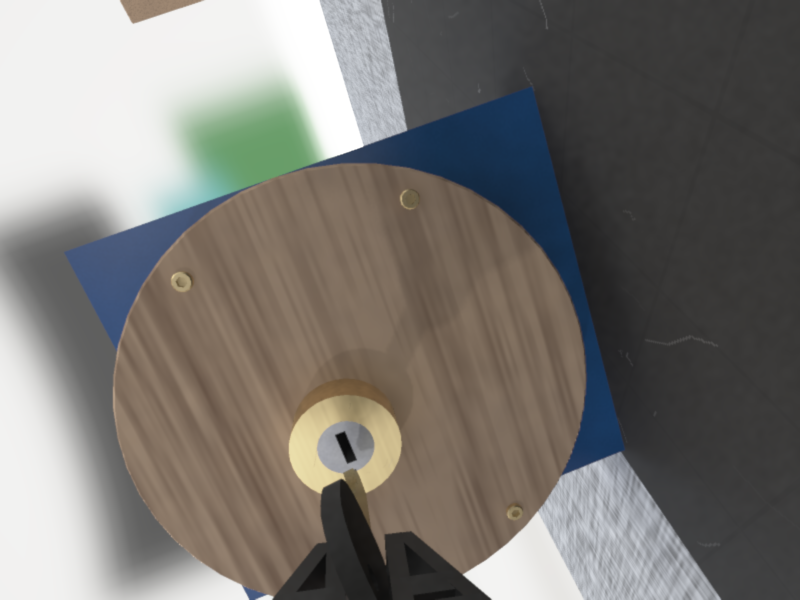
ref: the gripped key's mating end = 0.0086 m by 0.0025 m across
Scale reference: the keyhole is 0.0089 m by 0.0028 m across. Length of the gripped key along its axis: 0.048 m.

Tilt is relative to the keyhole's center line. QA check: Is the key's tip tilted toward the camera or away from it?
The tip is tilted 12° away from the camera.
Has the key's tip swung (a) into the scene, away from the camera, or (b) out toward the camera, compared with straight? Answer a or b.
a
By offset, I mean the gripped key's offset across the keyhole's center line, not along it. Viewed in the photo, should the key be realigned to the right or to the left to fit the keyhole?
Left
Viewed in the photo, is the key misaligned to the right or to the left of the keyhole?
Right
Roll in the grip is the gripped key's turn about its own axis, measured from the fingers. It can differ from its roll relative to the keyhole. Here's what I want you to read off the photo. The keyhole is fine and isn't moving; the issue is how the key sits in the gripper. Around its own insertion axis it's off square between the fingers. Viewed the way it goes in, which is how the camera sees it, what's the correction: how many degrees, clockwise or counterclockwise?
20 degrees clockwise
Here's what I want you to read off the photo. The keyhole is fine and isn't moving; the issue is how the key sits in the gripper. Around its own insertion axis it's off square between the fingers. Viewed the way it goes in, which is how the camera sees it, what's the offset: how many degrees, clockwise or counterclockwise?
20 degrees counterclockwise
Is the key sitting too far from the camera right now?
Yes
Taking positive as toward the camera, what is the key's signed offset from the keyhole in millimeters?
-4.3 mm
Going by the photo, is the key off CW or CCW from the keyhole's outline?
It's off 4° CCW.
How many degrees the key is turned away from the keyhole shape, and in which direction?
4° counterclockwise
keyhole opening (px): (346, 447)
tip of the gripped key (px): (353, 475)
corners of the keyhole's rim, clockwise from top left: (334, 434), (344, 430), (357, 460), (347, 463)
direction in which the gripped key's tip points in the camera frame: [-0.13, 0.00, 0.99]
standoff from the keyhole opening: 6.2 mm
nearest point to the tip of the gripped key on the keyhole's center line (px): (346, 460)
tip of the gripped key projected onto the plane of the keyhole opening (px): (352, 462)
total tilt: 12°
